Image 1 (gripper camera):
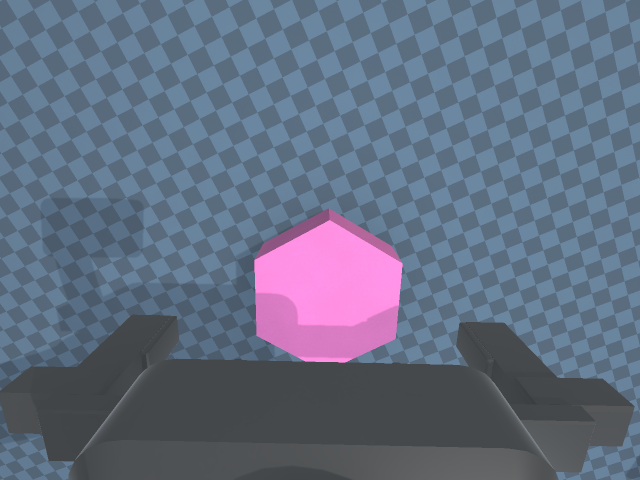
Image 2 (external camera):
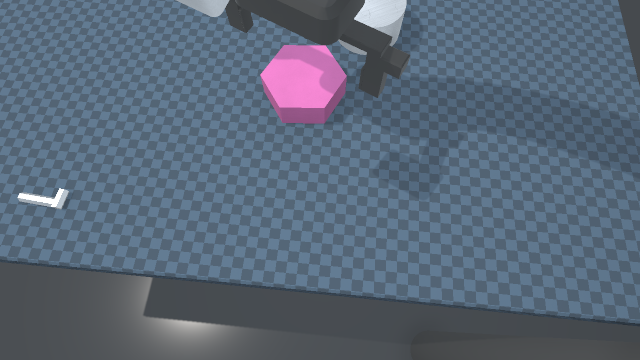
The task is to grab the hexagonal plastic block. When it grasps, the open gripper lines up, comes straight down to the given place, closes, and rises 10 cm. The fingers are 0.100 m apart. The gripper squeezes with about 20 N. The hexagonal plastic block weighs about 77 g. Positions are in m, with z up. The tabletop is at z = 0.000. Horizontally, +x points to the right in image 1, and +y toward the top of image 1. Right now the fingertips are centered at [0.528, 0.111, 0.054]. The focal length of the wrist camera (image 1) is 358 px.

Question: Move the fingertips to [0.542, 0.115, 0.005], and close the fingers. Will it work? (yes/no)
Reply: yes

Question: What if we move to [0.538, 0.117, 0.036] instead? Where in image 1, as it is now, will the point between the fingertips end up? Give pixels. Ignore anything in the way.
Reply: [344, 295]
